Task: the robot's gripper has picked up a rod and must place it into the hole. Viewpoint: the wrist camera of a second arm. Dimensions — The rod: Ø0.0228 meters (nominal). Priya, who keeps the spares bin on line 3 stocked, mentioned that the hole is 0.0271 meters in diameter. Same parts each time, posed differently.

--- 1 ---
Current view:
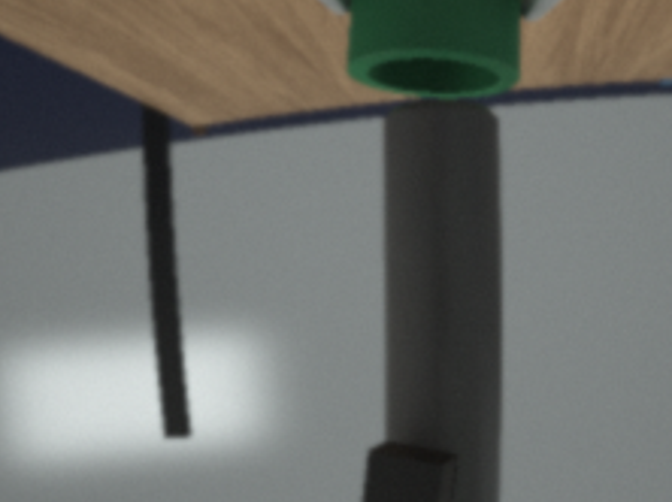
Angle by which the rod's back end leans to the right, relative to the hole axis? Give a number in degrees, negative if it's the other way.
3
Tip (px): (441, 111)
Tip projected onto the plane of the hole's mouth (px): (442, 71)

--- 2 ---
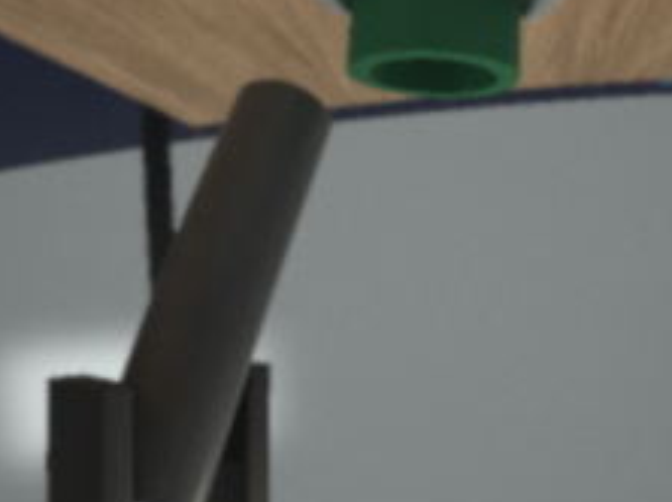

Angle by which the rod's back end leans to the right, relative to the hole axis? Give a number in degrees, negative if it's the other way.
-13

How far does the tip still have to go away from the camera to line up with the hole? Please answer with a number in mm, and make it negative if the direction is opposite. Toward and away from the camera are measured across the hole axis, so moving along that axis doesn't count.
-16.0
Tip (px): (287, 105)
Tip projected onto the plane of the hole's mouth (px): (288, 87)

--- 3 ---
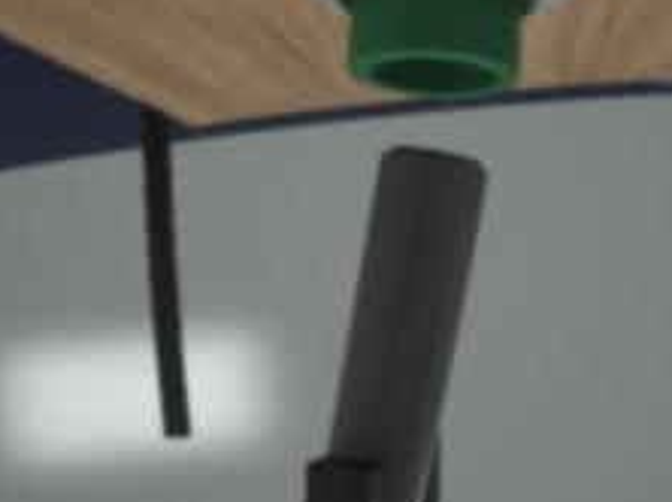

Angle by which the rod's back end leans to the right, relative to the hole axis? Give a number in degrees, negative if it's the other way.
-8
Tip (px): (436, 155)
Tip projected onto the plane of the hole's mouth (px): (439, 82)

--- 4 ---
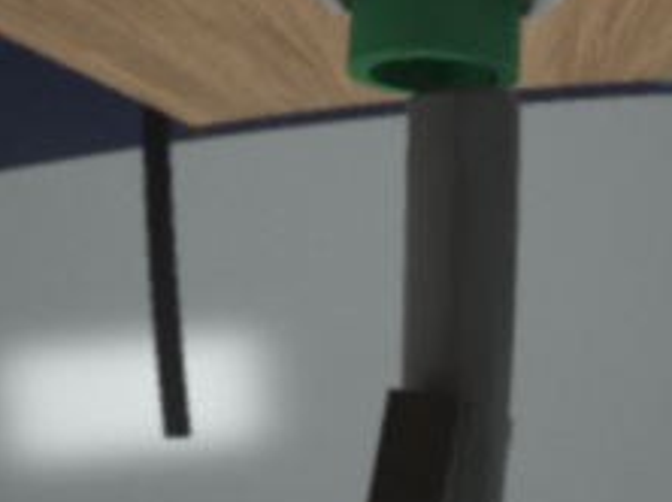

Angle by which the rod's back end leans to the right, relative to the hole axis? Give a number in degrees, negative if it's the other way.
1
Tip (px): (464, 92)
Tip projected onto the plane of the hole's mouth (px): (465, 75)

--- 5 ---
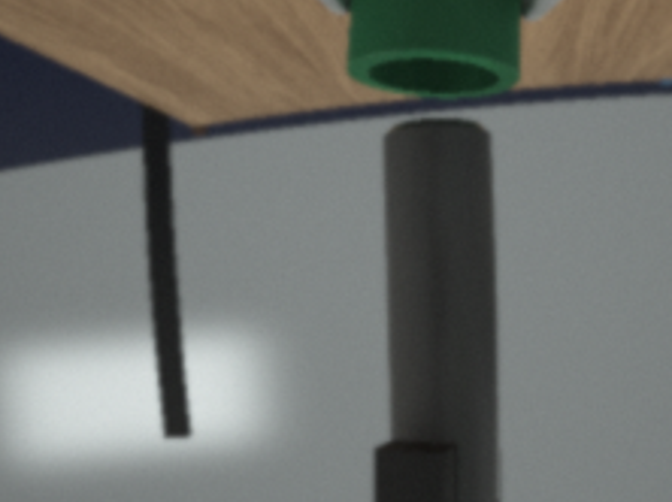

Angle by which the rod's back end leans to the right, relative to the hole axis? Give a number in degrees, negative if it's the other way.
5
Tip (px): (436, 127)
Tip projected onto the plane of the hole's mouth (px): (438, 83)

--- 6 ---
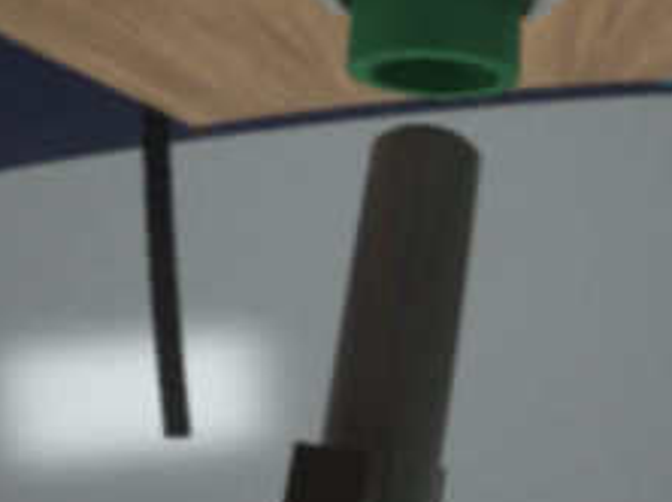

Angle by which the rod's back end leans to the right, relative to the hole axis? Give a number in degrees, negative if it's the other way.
-5
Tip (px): (427, 145)
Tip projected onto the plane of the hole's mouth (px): (431, 80)
